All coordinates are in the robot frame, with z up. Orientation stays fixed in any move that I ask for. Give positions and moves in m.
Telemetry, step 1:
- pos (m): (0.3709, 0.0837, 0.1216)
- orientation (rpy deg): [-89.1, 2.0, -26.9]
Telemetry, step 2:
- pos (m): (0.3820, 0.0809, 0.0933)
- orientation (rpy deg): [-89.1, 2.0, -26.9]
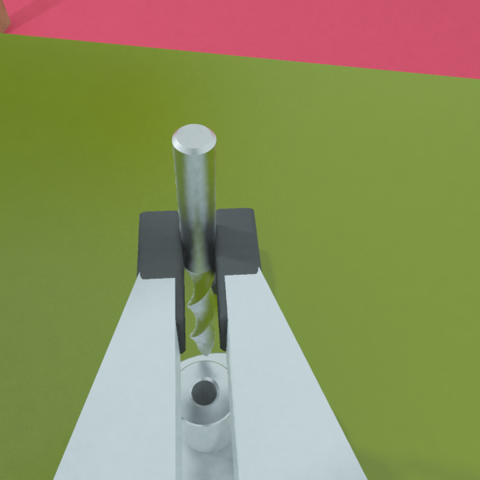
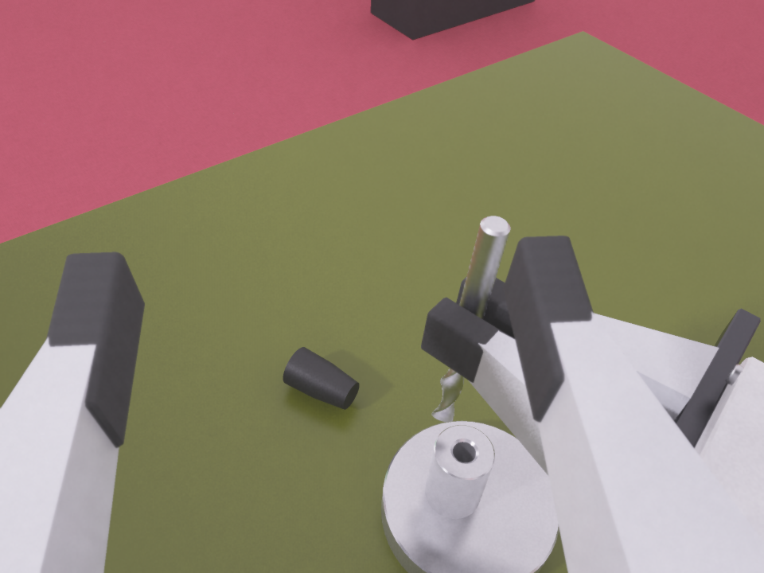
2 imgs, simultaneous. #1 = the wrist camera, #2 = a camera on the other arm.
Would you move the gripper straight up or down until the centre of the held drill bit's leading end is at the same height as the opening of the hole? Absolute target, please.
(0.3820, 0.0809, 0.0850)
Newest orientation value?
[-89.1, 2.0, -26.9]
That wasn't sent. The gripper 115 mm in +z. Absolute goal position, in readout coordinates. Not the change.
(0.3820, 0.0809, 0.2083)
